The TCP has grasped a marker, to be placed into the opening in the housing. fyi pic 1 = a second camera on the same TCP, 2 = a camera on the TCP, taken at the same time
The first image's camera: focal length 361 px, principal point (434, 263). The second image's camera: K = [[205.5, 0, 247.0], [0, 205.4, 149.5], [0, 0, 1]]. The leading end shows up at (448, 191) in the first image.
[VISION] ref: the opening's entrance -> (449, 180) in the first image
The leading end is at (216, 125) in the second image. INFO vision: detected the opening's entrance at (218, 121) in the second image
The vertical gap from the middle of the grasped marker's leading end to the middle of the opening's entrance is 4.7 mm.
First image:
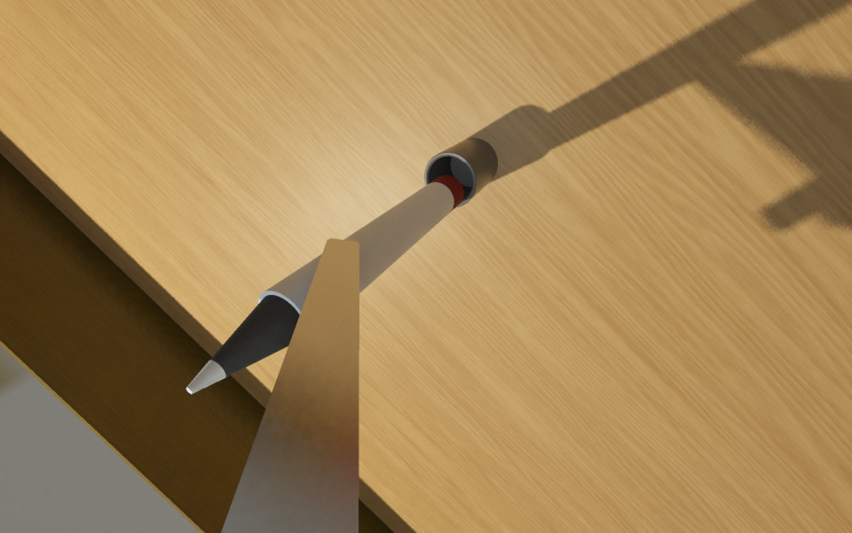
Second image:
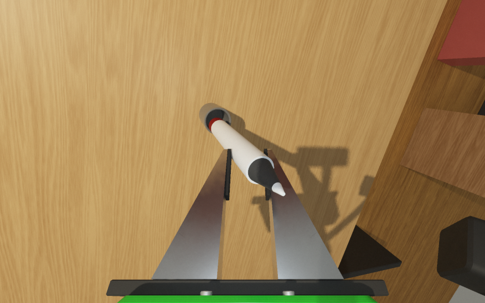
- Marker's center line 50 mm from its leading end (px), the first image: (402, 226)
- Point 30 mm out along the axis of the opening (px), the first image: (424, 198)
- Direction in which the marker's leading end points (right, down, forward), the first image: [0.42, -0.46, 0.79]
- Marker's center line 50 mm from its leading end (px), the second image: (229, 138)
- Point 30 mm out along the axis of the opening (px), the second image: (225, 127)
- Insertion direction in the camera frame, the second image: [-0.35, -0.33, 0.88]
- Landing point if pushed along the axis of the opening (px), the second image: (215, 124)
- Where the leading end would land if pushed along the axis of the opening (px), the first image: (452, 188)

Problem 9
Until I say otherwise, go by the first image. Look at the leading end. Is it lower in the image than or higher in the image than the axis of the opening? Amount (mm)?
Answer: Lower, 4 mm

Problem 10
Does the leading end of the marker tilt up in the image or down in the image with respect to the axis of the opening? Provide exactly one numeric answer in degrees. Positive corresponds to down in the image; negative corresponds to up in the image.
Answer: -0.1

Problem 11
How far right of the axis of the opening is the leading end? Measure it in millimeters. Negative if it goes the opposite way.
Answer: +2

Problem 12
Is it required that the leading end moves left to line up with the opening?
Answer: Yes
